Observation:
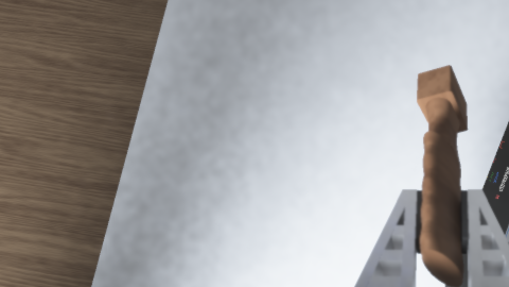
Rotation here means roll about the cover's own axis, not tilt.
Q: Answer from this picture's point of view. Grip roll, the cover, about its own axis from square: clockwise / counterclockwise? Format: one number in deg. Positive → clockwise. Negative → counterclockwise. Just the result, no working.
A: -19

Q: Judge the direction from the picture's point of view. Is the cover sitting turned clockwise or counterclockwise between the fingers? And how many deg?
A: 19° counterclockwise

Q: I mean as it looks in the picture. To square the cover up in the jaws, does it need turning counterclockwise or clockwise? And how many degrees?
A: 19° clockwise

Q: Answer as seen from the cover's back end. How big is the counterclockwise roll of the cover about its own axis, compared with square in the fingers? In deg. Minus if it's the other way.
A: +19
